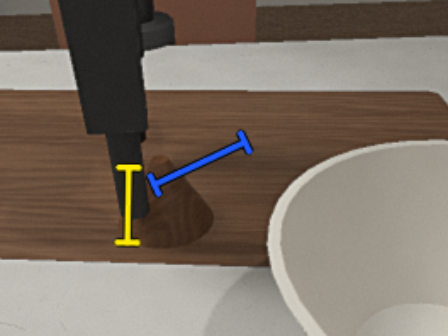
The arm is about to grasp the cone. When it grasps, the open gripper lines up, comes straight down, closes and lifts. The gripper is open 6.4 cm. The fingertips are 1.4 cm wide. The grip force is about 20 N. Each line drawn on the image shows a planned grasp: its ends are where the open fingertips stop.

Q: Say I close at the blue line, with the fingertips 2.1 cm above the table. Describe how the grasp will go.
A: A finger hits the cone on the way in.
